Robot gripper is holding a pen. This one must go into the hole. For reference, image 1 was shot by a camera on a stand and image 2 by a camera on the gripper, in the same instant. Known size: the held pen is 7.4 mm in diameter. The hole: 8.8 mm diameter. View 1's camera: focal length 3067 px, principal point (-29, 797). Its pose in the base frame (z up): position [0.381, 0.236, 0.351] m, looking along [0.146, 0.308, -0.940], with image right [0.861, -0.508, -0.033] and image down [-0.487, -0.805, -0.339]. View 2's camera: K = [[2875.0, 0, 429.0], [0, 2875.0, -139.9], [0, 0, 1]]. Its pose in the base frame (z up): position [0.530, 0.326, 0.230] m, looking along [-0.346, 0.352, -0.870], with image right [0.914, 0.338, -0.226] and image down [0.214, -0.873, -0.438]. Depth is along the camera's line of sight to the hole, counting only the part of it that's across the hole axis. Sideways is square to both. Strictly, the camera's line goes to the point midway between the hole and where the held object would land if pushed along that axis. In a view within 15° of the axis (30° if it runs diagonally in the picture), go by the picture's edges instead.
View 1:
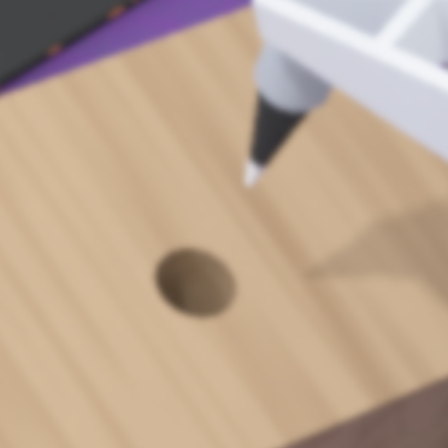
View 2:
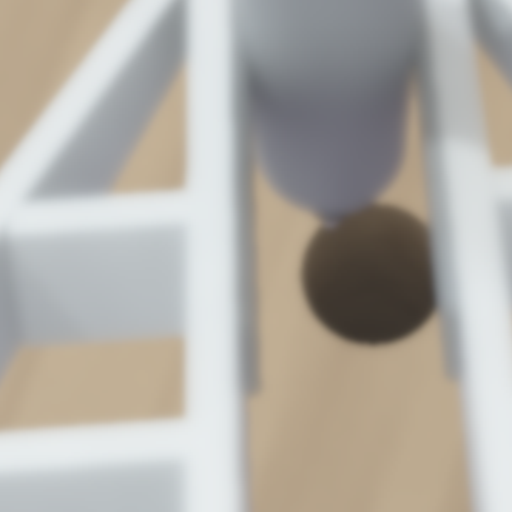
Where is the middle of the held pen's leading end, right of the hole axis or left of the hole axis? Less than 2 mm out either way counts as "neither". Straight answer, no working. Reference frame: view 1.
neither

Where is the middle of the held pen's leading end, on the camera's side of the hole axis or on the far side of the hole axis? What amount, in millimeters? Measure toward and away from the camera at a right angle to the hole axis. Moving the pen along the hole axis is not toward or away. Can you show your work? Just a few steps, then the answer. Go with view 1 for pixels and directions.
View 1: leading end at (249, 183), hole at (195, 282)
View 2: leading end at (330, 219), hole at (373, 273)
Let g be the gap along the axis, d the offset away from view 1's camera, and s the offset to the right in view 1
s ≈ 1.1 mm
In view 1 it looks 10.7 mm out along the axis: 0.64 g + 0.77 d = 10.7
In view 2 it looks -2.2 mm across the axis (right is positive): 0.96 d + 0.29 s = -2.2
Solving: g = 19.9 mm, d = -2.6 mm
Final answer: 2.6 mm to the camera's side

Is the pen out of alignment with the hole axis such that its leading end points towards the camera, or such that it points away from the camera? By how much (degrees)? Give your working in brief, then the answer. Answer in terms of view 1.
If it were straight, the pen would be seen about 41° from end-on
It's seen about 43° from end-on
Its rear end leans 43 - 41 = 2° away from the camera, so its leading end points towards the camera
Final answer: 2° towards
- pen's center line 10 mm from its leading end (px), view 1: (278, 114)
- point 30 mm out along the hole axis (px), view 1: (274, 92)
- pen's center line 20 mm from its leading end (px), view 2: (330, 108)
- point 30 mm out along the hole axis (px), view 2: (369, 132)
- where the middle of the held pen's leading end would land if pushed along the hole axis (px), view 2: (337, 305)
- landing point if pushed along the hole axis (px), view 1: (197, 305)

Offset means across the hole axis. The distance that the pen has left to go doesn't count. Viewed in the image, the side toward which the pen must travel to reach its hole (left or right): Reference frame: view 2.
Right

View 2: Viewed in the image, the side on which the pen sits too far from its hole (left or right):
Left
